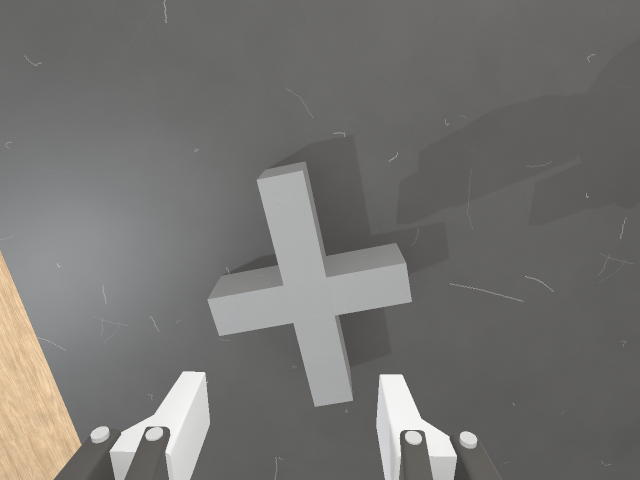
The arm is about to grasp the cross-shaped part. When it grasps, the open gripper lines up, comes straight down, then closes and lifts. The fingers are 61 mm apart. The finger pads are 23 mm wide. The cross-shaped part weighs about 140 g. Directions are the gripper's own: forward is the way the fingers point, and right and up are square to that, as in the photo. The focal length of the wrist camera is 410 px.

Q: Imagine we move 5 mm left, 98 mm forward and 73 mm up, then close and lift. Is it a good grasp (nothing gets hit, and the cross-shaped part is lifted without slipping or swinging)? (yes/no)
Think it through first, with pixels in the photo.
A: Open fingertips: (237, 156) and (353, 157)
Their height above the table: 9 mm
Way in: clear.
The fingers overlap it by 22 mm from their tips.
Width at the pads: 23 mm
Once gripped, the pads press on it about 5° from head-on.
Weight: about 140 g
Center of mass: (310, 288), 67 mm horizontally from the middle of where it's gripped
The pads can hold that.
Answer: yes

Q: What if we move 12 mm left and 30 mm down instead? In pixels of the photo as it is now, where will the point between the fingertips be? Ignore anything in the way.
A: (261, 463)

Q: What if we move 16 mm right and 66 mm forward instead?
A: (334, 310)

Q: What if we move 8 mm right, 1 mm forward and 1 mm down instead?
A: (314, 399)

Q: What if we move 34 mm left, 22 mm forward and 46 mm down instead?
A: (221, 448)
